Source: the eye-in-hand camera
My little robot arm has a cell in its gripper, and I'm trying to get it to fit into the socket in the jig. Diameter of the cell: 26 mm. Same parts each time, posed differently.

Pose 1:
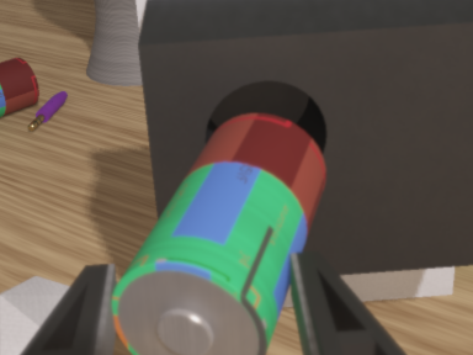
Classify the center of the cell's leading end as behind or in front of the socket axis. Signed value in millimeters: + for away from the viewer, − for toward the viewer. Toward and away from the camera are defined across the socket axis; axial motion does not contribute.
1.2

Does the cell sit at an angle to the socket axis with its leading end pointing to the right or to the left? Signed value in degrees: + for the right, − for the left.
19.9

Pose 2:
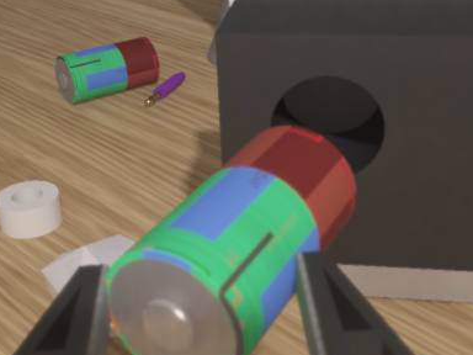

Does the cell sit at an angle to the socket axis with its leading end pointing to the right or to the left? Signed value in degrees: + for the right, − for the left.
19.0

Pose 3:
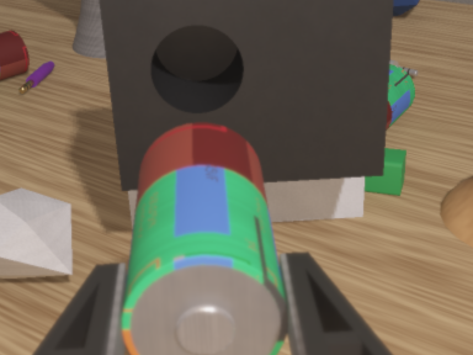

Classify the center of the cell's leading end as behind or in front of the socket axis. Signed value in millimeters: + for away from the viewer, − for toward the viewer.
0.0

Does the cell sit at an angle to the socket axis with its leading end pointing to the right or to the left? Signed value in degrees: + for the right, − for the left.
0.0

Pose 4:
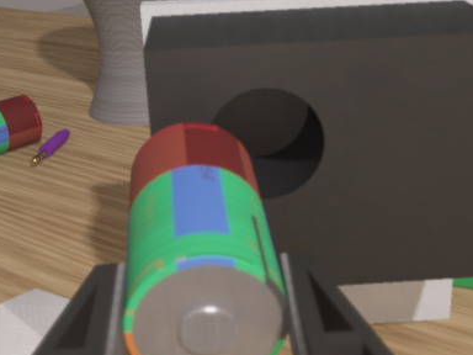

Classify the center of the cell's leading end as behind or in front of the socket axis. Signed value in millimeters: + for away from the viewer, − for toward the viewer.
0.3

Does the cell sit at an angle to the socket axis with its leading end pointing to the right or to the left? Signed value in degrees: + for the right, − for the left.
-2.2

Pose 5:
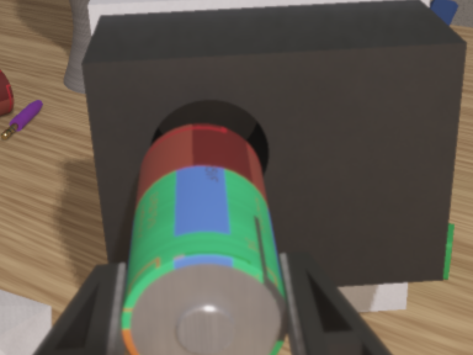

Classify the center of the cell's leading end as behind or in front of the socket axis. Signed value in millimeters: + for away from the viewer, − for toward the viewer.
0.0

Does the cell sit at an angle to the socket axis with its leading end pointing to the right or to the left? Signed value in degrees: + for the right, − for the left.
0.0

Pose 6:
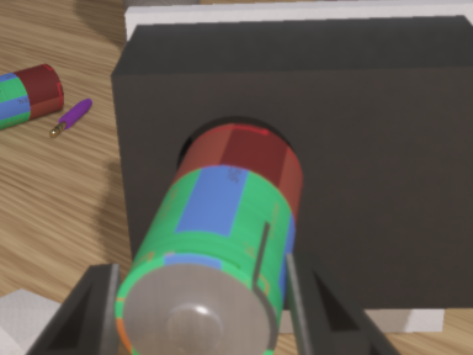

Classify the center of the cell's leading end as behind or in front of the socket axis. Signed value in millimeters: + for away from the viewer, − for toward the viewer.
-2.3

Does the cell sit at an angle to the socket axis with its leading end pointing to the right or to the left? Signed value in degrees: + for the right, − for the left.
7.1

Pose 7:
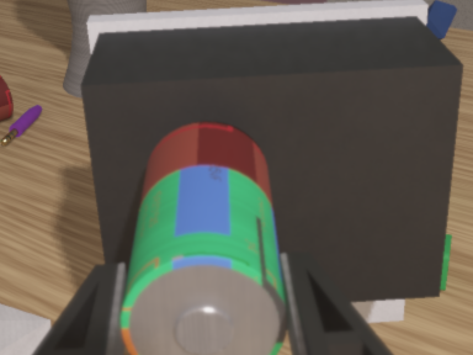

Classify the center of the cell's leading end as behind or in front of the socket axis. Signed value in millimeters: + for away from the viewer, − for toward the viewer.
-5.0

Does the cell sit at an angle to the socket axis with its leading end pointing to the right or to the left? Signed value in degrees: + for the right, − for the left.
1.8

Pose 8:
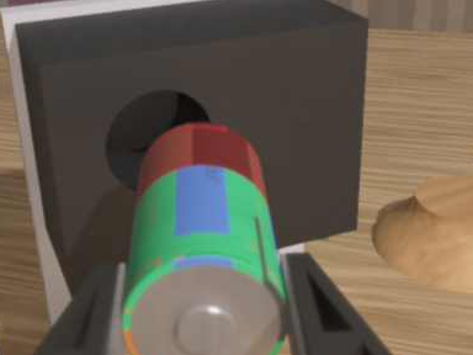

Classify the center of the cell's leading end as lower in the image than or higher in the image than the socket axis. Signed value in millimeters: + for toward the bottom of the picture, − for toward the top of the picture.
-2.3

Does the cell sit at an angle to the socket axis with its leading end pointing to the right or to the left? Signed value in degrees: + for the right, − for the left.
19.3
